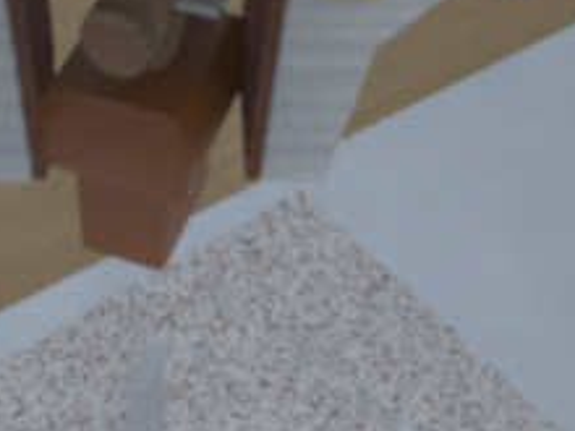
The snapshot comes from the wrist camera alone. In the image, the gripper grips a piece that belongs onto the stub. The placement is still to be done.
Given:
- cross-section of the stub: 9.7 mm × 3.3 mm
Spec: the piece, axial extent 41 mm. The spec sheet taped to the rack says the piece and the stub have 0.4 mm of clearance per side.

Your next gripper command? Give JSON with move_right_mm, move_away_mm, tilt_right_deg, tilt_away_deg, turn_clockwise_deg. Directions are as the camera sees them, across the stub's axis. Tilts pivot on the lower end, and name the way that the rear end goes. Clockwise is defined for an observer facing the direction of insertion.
{"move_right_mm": -0.2, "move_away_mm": 0.1, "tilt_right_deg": 0, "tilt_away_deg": 1, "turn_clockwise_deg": 0}
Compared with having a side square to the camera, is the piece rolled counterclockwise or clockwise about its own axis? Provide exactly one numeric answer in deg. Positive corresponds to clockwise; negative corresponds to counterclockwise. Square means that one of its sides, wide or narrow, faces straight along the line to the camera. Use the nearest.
22
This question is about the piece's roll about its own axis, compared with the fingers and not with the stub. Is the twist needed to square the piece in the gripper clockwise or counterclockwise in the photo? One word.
counterclockwise
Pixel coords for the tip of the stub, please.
(146, 370)
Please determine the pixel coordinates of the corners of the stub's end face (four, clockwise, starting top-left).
(148, 347), (164, 352), (144, 394), (127, 388)
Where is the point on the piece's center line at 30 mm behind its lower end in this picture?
(146, 16)
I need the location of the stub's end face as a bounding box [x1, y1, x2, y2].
[127, 347, 164, 394]
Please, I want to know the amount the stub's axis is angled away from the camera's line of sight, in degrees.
34°
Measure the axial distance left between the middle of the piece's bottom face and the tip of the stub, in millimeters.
38.8 mm
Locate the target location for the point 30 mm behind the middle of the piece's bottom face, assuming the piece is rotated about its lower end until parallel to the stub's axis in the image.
(144, 15)
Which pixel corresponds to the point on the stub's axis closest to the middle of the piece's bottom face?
(145, 212)
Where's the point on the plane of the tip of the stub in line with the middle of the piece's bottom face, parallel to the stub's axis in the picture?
(147, 370)
